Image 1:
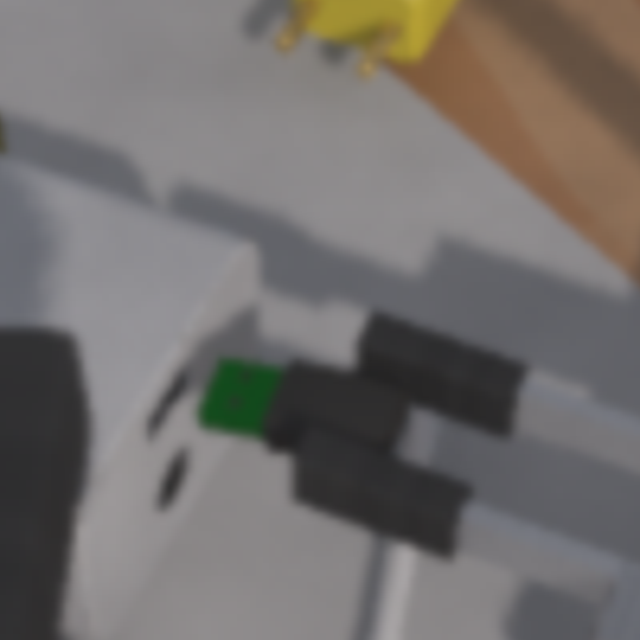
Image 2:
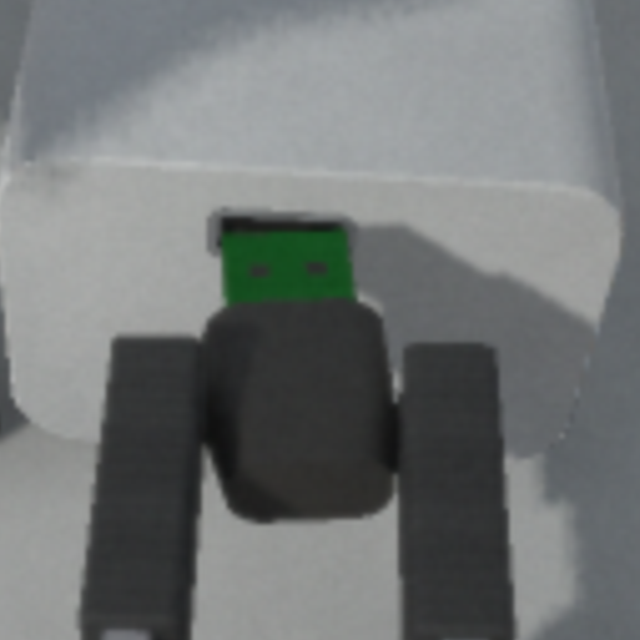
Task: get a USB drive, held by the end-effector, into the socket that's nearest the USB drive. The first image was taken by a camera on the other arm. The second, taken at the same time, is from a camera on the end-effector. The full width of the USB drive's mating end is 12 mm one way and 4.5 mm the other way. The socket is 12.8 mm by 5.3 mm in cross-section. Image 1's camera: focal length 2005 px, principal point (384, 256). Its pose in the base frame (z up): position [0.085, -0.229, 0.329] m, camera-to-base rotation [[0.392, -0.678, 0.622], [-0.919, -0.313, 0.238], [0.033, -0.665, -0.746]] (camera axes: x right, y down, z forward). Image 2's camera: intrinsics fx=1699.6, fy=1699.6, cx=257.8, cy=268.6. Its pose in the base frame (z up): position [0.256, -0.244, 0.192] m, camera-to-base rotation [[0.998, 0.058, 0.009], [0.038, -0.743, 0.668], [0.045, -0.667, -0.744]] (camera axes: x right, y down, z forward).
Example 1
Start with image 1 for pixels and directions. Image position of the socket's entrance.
(167, 402)

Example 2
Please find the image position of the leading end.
(209, 392)

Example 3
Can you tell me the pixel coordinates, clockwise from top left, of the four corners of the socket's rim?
(184, 364), (185, 384), (150, 440), (148, 420)

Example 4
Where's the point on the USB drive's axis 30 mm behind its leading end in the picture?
(386, 424)

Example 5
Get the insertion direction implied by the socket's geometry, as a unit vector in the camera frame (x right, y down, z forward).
[-0.92, -0.31, 0.24]

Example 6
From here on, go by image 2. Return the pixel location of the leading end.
(283, 249)

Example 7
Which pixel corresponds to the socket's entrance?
(280, 236)

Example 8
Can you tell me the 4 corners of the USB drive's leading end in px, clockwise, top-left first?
(220, 233), (346, 228), (345, 265), (221, 270)

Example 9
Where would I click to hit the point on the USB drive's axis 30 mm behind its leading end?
(308, 477)

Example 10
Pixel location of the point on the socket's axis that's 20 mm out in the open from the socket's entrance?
(274, 392)

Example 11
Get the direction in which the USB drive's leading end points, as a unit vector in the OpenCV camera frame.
[-0.06, -0.63, 0.77]

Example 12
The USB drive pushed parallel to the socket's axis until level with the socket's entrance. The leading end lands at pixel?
(285, 190)

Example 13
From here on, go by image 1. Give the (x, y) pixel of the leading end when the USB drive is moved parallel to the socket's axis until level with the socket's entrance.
(165, 376)

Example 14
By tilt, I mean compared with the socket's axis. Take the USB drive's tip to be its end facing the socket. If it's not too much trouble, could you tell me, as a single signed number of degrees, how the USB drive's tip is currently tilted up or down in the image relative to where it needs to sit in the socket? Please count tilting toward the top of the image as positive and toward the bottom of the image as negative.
-9°

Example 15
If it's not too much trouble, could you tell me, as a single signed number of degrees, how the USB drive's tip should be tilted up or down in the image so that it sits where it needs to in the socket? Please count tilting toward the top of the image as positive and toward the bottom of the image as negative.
+9°

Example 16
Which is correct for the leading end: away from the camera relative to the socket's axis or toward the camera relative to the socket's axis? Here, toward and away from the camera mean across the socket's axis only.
Toward

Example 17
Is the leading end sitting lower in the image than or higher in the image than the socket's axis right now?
Higher

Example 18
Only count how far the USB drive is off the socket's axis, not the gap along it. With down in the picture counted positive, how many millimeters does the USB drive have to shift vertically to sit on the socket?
3.9 mm

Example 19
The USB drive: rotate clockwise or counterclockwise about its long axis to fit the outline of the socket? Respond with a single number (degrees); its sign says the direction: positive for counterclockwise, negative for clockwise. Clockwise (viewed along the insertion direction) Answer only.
-3

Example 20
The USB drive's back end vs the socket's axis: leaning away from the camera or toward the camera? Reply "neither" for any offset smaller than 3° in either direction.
Toward

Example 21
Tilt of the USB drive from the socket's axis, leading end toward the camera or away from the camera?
Away

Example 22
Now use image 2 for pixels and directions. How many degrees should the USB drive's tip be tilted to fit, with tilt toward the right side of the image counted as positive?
5°
